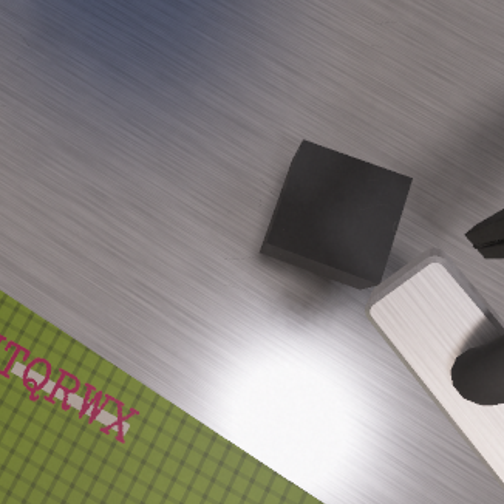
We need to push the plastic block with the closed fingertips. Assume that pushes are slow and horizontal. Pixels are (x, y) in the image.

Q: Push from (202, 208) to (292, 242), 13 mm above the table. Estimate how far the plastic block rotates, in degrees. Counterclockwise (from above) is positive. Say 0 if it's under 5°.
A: 22
